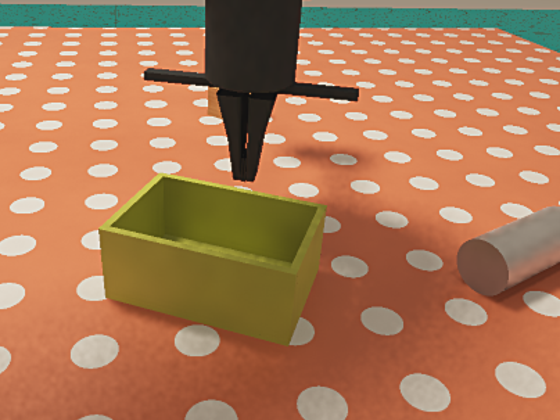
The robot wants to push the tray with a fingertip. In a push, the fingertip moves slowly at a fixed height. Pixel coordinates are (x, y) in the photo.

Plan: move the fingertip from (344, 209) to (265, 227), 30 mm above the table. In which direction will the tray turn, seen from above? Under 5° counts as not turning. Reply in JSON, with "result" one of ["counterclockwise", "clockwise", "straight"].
{"result": "clockwise"}
